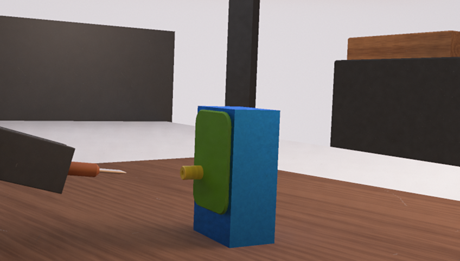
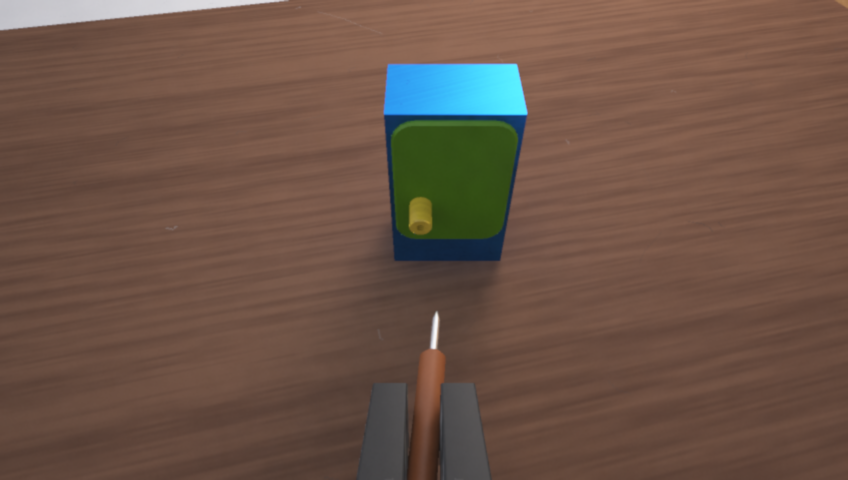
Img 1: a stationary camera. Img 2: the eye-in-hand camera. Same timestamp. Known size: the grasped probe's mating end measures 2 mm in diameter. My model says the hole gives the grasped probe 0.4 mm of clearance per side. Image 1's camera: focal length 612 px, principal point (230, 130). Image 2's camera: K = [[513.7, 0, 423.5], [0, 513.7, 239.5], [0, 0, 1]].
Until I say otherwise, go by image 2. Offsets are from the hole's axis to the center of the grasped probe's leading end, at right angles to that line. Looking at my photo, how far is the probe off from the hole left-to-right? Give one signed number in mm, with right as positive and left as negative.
+4.7 mm
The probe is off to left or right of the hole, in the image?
Right
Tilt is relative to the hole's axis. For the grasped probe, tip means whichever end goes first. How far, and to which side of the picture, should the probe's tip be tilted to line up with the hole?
5° to the left
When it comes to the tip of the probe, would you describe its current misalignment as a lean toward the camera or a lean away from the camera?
Away
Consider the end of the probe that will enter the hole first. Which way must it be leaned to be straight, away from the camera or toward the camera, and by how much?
Toward the camera, 6°
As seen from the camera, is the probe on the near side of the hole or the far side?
near
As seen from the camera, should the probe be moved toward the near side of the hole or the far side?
far
